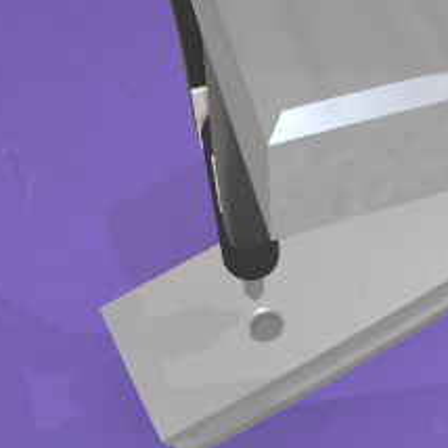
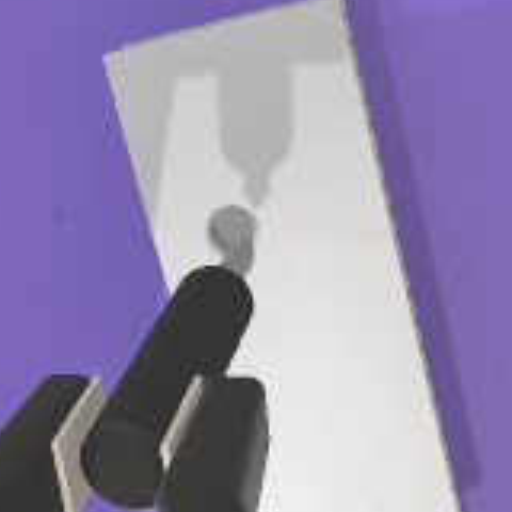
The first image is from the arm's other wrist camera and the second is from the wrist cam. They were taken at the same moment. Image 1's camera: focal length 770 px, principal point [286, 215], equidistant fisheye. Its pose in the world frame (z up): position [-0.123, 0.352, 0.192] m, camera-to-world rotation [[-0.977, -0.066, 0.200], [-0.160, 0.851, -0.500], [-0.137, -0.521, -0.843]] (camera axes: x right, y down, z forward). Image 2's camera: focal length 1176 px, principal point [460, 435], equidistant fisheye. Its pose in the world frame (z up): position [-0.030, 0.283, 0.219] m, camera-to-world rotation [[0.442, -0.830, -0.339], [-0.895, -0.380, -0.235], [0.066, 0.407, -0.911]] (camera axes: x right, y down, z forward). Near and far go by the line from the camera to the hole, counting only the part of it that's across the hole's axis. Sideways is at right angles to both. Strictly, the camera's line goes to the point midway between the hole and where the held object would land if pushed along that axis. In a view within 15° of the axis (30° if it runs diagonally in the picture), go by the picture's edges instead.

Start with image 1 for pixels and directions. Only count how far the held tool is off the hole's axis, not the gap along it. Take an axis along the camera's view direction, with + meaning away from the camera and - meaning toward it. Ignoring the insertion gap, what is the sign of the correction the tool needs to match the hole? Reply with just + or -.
-

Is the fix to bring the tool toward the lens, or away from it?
Toward the lens, 4 mm.
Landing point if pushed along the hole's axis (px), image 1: [260, 311]

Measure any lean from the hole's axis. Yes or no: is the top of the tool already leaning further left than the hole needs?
no

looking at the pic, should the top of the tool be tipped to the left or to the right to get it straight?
left
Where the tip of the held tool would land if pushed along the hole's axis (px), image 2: [253, 229]
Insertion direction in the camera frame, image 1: [0.14, 0.52, 0.84]
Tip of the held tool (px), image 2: [249, 239]
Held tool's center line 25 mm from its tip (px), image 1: [250, 253]
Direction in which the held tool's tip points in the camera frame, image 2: [0.04, -0.51, 0.86]
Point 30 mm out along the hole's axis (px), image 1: [241, 265]
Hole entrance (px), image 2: [232, 231]
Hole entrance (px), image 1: [265, 324]

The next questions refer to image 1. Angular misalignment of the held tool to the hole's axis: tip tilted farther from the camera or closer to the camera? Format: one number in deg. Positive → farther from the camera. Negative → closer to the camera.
+6

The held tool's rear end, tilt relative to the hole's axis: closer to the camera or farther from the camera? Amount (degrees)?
Closer, 6 deg
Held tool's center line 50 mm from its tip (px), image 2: [169, 386]
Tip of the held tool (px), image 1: [255, 299]

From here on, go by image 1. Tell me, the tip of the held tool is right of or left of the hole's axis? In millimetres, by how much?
0 mm
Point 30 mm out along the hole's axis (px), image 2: [208, 283]

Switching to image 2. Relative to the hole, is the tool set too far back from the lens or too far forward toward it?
Too far forward toward the lens, 2 mm.

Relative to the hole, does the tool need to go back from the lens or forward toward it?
Back from the lens, 2 mm.
